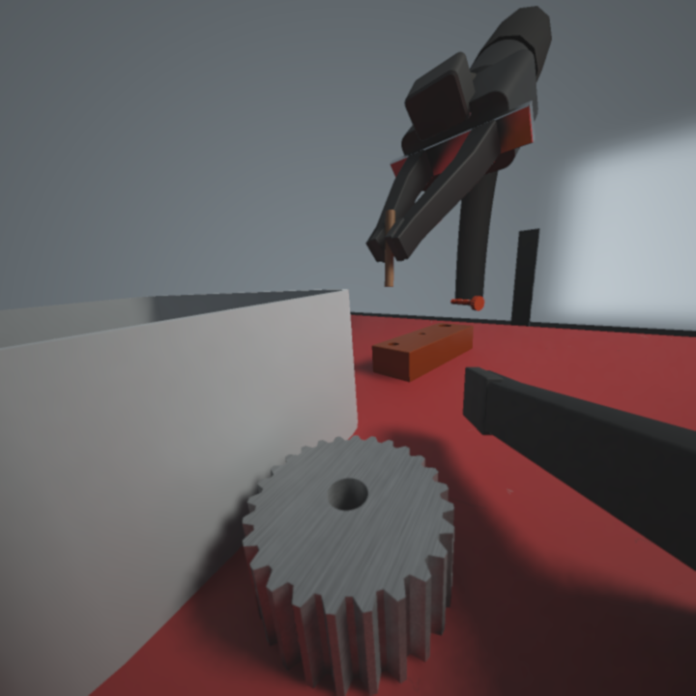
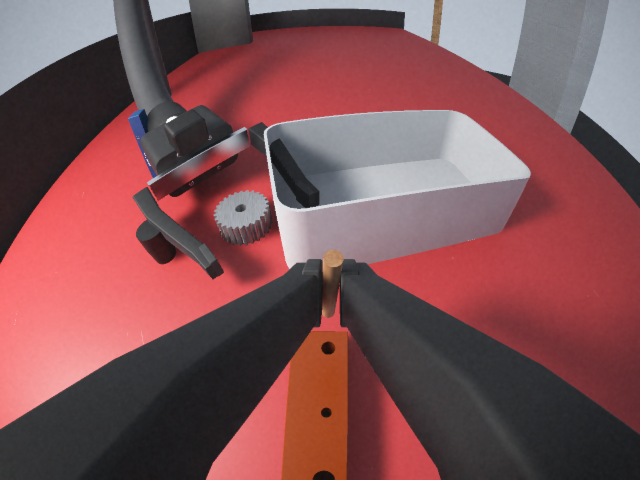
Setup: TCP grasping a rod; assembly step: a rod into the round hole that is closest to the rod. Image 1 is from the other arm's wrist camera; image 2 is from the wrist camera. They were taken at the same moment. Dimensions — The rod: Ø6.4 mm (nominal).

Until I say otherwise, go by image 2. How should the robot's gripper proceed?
Tilt the rod's back end 2 degrees left and 8 degrees farther from the camera, pivoting on its tip. Shift the rod 3.1 mm closer to the camera. Then guide it straight in.
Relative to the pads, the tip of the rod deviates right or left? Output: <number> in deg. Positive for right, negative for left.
-3
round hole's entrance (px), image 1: [393, 344]
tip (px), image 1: [388, 286]
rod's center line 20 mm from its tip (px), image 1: [389, 257]
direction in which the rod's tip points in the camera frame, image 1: [0.00, 0.99, 0.14]
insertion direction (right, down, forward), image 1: [0.07, 0.96, 0.27]
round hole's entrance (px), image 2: [328, 348]
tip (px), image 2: [328, 311]
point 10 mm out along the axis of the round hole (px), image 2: [328, 342]
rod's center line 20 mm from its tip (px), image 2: [329, 295]
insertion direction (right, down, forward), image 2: [0.03, 0.66, 0.75]
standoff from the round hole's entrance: 42.3 mm
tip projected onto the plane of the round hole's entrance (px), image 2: [328, 343]
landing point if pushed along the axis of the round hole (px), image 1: [390, 345]
